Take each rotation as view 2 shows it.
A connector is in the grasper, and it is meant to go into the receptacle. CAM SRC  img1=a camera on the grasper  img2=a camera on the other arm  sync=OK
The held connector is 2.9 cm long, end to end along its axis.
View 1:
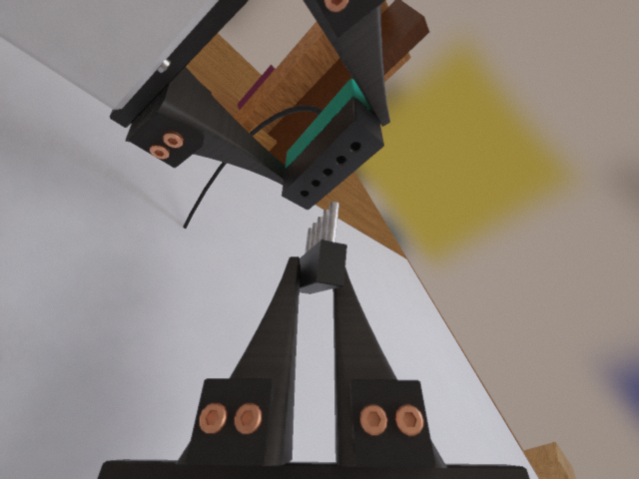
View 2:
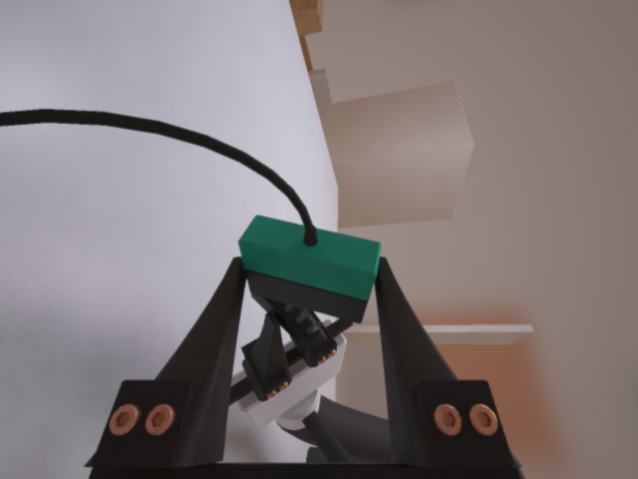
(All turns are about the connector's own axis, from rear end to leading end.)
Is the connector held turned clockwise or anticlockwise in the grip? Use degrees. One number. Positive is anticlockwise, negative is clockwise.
+17

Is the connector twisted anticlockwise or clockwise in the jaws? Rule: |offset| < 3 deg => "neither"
Anticlockwise
